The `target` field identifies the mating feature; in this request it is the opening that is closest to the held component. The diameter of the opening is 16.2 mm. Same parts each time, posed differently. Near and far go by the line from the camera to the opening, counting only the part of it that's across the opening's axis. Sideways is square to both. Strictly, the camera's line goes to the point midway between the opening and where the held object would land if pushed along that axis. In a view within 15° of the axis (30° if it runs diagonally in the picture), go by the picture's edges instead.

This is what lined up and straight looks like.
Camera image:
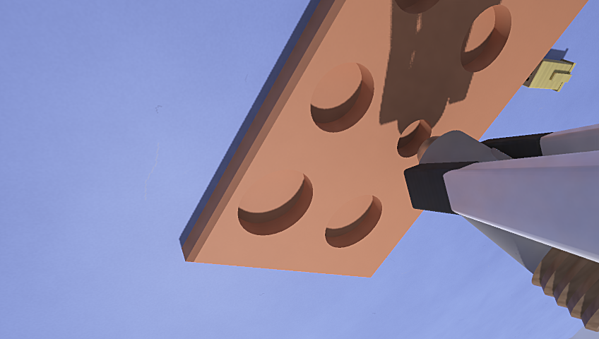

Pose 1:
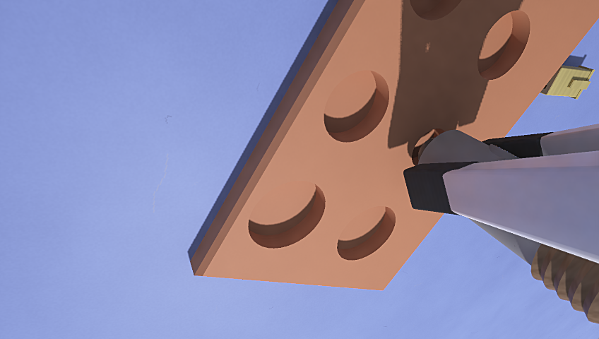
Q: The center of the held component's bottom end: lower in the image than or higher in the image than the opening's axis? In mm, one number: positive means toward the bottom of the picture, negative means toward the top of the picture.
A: +0.6
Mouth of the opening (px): (429,148)
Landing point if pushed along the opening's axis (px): (428,150)

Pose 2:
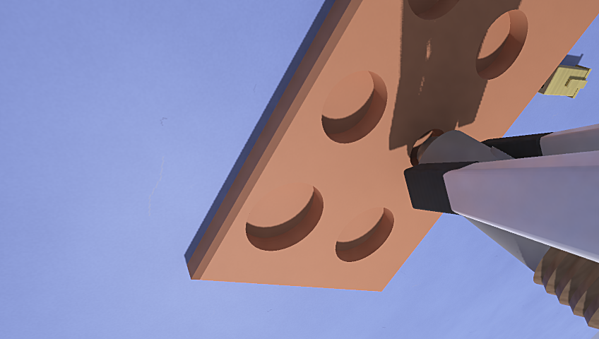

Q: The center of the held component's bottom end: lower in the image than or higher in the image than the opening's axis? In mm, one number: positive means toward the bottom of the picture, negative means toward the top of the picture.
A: 0.0
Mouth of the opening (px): (427,149)
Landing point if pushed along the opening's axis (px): (427,149)
